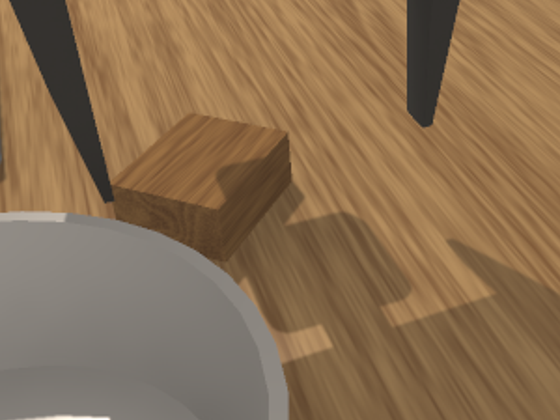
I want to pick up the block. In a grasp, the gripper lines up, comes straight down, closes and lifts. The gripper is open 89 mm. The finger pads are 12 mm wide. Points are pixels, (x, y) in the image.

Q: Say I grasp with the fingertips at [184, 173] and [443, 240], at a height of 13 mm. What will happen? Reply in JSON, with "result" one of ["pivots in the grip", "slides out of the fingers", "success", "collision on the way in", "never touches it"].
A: {"result": "collision on the way in"}
